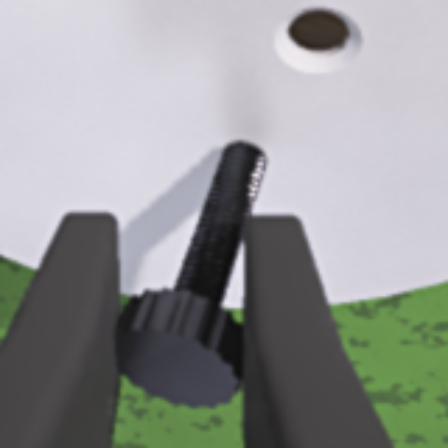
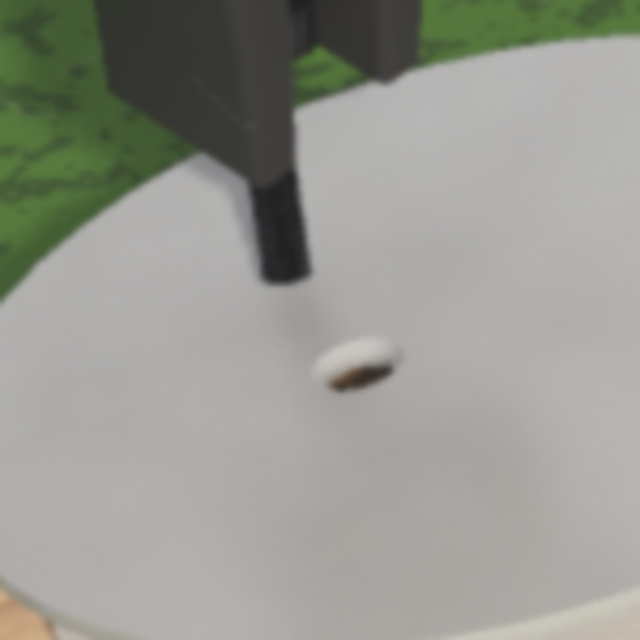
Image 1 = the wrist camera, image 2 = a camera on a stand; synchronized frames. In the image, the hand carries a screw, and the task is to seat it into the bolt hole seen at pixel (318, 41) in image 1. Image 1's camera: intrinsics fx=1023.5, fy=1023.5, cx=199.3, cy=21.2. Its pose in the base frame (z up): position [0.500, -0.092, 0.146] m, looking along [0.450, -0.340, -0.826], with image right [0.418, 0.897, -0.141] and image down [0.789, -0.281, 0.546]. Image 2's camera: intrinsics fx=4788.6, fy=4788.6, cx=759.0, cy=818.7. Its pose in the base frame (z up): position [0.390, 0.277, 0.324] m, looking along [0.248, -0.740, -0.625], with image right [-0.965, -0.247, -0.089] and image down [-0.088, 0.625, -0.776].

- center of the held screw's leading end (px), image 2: (287, 276)
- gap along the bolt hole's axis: 2 mm
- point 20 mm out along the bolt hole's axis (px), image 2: (309, 204)
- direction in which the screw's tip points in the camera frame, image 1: [0.28, -0.63, 0.73]
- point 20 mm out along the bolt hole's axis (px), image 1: (317, 168)
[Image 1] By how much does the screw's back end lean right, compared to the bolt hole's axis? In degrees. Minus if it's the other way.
-11
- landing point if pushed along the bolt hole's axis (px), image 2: (292, 294)
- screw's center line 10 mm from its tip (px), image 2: (274, 190)
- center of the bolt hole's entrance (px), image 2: (357, 365)
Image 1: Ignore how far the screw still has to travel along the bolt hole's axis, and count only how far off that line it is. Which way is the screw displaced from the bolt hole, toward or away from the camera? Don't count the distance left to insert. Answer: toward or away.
away
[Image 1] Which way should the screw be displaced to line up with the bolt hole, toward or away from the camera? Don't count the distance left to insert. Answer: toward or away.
toward
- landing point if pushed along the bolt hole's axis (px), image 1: (246, 142)
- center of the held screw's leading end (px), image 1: (245, 155)
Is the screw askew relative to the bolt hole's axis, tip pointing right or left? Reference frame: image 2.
left
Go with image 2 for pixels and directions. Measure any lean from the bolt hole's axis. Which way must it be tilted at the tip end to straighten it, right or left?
right
